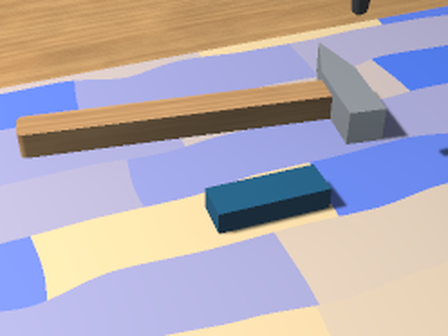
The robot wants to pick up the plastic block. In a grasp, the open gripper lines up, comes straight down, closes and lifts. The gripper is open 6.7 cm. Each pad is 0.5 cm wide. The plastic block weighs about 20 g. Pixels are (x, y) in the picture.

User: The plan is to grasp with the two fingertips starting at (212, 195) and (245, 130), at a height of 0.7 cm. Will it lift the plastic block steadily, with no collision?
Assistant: No.
